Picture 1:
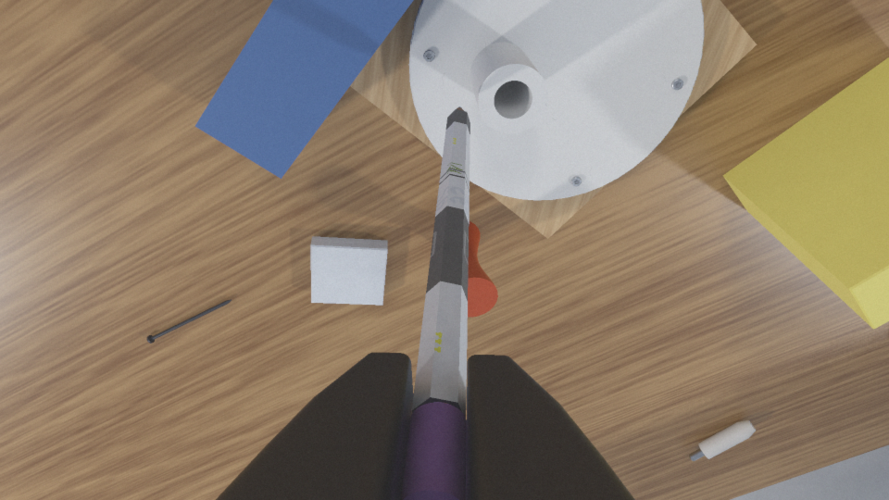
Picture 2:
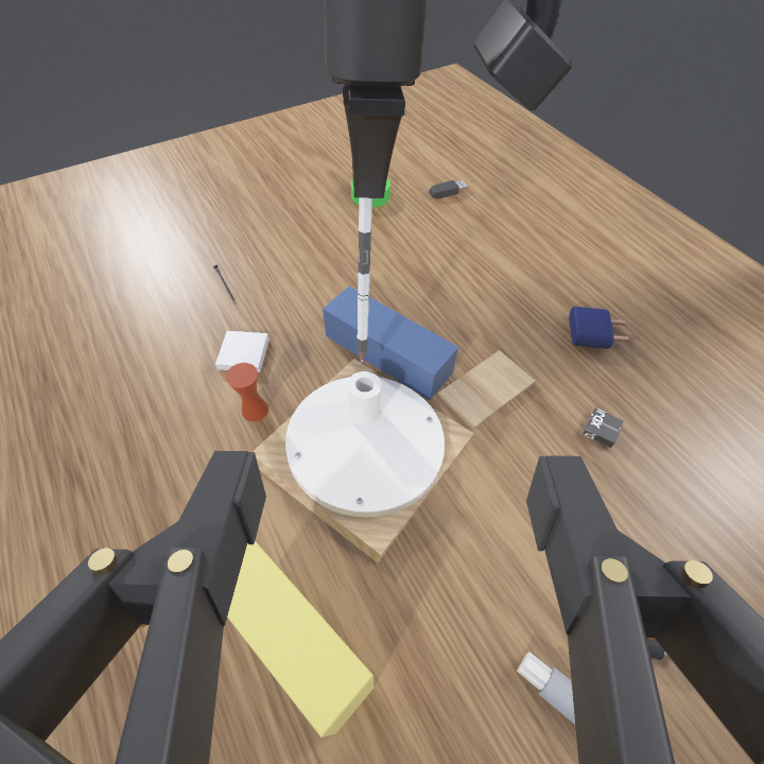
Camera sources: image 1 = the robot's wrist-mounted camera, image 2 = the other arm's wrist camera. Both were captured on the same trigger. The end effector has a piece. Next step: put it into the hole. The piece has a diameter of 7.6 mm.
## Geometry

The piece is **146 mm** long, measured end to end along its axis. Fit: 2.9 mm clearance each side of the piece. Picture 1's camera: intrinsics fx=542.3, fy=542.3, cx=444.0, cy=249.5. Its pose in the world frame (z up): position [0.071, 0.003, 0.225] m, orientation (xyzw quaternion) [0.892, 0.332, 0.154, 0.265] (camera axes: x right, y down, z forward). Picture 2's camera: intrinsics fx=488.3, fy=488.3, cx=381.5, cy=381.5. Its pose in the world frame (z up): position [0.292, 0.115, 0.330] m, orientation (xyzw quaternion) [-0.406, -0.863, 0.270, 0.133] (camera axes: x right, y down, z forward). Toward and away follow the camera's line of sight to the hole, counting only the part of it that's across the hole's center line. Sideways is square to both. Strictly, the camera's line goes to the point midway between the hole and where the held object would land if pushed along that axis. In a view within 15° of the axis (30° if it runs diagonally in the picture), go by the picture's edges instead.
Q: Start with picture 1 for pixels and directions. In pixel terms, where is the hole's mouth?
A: (513, 100)
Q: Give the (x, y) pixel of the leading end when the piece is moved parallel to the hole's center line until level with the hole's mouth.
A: (459, 104)
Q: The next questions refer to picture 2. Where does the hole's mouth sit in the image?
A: (364, 384)
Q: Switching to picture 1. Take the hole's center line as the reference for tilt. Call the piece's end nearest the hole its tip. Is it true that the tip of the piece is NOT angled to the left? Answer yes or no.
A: yes
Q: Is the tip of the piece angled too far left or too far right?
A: Too far right
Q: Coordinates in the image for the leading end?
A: (459, 107)
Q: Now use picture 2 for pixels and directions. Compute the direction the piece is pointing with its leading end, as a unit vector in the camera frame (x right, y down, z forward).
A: [-0.05, 0.69, 0.73]
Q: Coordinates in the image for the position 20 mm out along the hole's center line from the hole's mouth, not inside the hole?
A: (365, 366)
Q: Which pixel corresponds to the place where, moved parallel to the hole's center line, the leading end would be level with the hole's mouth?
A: (361, 364)
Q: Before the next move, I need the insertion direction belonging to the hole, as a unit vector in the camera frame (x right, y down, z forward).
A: [-0.06, 0.62, 0.78]
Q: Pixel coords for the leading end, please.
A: (361, 362)
